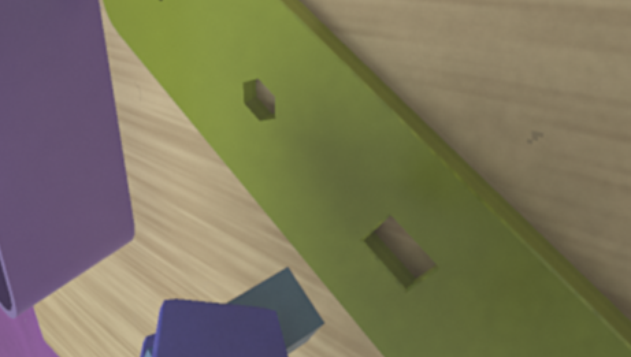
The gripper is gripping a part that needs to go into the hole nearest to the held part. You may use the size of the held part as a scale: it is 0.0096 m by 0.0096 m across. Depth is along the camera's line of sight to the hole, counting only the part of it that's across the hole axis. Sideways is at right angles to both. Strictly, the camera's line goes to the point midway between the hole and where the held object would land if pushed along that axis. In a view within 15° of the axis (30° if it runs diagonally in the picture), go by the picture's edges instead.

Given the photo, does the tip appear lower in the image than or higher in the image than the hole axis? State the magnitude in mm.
5.0 mm higher
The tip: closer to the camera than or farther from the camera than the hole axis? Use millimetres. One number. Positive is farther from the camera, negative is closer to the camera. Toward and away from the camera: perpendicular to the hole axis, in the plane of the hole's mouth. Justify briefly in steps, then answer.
Tip at (297, 304), hole at (397, 253)
Gap along the axis ≈ 20.7 mm
Pushed straight in, it lands at (370, 236)
Its miss has a component of 7.6 px farther from the camera
Scale that way ≈ 3.55 px/mm
Offset = 7.6 / 3.55 = 2.1 mm
Answer: 2.1
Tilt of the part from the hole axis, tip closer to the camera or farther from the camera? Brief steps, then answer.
If it were straight, the part would be seen about 60° from end-on
It's seen about 65° from end-on
Its back end leans 65 - 60 = 5° farther from the camera, so its tip points closer to the camera
Answer: Closer
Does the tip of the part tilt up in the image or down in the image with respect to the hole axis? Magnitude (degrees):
9 degrees down
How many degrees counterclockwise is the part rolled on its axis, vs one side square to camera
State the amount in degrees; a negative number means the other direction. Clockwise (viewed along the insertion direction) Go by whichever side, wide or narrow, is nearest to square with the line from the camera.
7
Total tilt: 10 degrees
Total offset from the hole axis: 5.4 mm
